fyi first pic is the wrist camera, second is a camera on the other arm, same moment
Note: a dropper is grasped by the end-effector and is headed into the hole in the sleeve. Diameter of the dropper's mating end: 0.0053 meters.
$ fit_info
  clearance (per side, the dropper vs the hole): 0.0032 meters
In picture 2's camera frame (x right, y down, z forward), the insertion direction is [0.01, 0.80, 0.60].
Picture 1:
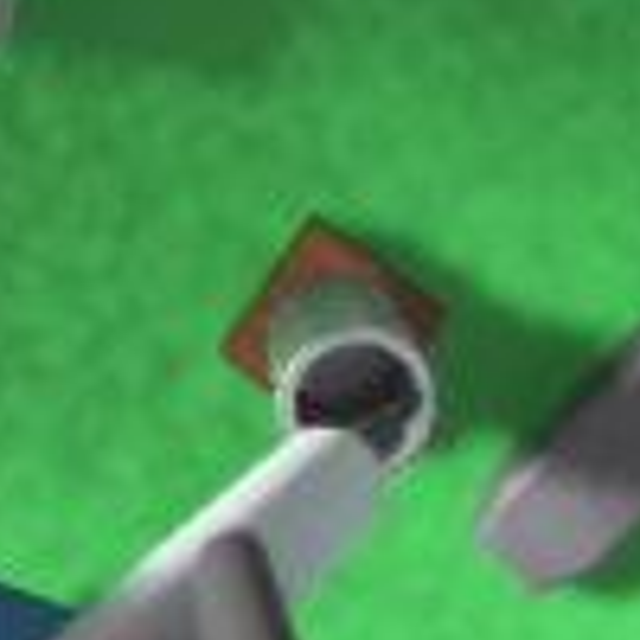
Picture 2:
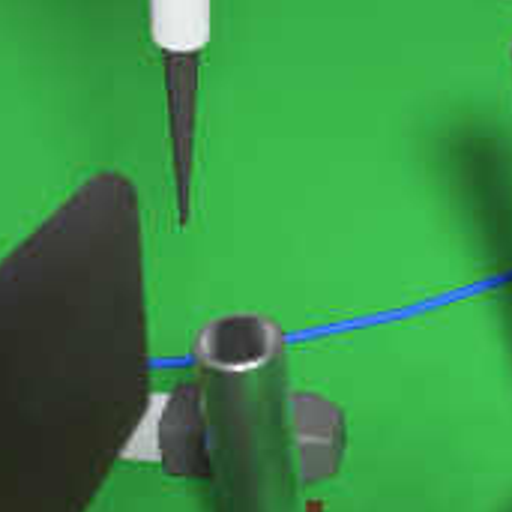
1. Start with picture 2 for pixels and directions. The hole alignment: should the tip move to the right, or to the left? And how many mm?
6 mm right
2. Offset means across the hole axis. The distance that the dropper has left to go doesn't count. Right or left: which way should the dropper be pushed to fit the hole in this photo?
It should be pushed to the right.
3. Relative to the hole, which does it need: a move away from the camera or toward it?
toward
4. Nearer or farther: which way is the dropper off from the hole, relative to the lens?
Farther
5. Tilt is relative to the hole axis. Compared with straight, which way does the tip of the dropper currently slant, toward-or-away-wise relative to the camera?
Away from the camera
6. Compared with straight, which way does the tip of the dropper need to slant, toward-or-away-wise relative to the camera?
Toward the camera
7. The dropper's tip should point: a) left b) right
b
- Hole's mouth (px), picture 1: (357, 405)
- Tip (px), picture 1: (418, 396)
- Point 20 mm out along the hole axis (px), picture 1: (371, 445)
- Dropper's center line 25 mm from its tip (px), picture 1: (362, 451)
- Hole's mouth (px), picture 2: (238, 339)
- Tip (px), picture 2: (183, 223)
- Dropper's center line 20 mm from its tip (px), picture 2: (182, 126)
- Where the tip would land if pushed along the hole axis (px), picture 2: (201, 338)
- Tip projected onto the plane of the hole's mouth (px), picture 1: (399, 356)
